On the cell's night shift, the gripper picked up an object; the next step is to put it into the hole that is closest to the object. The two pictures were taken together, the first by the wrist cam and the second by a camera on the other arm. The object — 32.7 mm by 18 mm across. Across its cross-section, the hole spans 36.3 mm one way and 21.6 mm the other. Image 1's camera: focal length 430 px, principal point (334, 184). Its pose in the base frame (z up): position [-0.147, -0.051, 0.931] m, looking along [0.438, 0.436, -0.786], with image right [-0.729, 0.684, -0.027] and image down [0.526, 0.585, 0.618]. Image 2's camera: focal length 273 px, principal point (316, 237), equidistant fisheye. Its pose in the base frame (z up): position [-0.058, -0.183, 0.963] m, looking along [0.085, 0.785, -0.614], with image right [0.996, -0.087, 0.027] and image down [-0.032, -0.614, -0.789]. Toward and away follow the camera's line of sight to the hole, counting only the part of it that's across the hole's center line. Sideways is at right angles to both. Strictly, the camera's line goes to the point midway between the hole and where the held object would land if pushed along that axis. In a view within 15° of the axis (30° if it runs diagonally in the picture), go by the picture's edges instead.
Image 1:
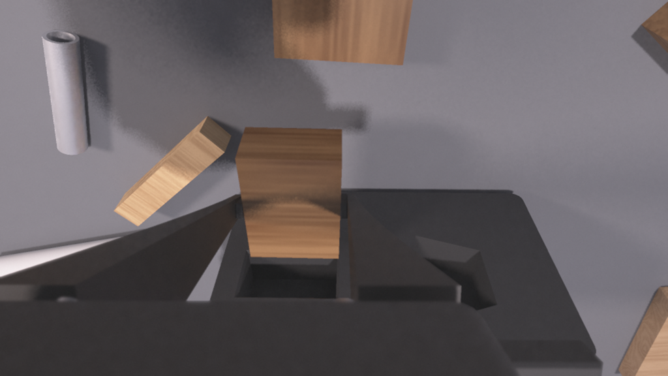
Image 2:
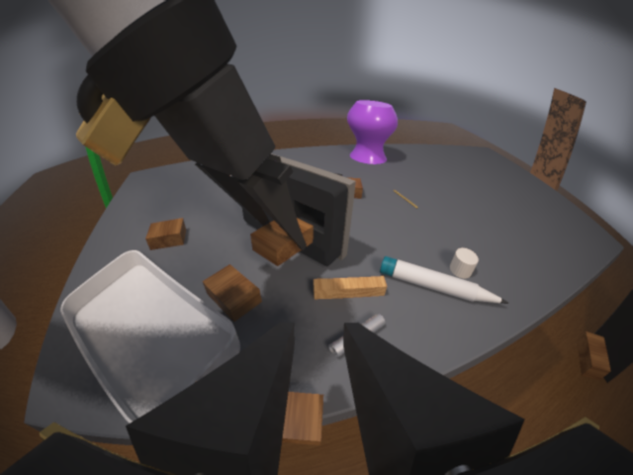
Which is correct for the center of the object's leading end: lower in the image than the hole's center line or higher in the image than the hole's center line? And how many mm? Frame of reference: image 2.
Lower, 4.0 mm

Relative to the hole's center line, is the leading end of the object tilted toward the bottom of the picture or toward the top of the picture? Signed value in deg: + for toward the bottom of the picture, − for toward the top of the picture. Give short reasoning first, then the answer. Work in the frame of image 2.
Leading end at (299, 227)
30 mm back along its center line: (276, 241)
If it were straight, that would be at (277, 243)
The difference has a component of 1.4 px toward the top of the picture
At about 1.14 px/mm, that's 1.4 / 1.14 = 1.2 mm
Its back end leans asin(1.2 / 30) = 2° that way, so its leading end points toward the bottom of the picture
=> 2

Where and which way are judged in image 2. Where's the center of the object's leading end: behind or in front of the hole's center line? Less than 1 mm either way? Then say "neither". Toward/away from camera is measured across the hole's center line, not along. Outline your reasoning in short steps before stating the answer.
Image 2: leading end at (299, 227), hole at (308, 216)
Image 1: leading end at (296, 239), hole at (289, 273)
Let g be the gap along the axis, d the offset away from image 2's camera, and s the offset downward in image 2
s ≈ 4.0 mm
In image 2 it looks 12.3 mm out along the axis: 0.76 g + 0.65 d - 0.01 s = 12.3
In image 1 it looks 4.1 mm across the axis (right is positive): 0.81 d - 0.59 s = 4.1
Solving: g = 9.4 mm, d = 8.0 mm
=> Behind
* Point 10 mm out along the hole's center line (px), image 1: (287, 255)
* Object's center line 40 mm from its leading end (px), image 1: (292, 156)
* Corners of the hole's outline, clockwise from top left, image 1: (248, 251), (337, 253), (335, 296), (237, 295)
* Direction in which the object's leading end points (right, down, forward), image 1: [-0.02, 0.77, 0.64]
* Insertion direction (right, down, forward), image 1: [0.01, 0.79, 0.62]
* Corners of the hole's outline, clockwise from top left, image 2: (293, 200), (324, 213), (323, 233), (293, 219)
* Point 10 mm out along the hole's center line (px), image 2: (301, 221)
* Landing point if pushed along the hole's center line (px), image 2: (305, 223)
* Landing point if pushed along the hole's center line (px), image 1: (298, 256)

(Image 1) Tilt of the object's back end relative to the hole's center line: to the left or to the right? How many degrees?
Right, 1°

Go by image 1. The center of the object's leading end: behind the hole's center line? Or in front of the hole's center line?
Behind

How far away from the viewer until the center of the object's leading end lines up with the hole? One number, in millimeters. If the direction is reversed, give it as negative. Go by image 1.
-8.0
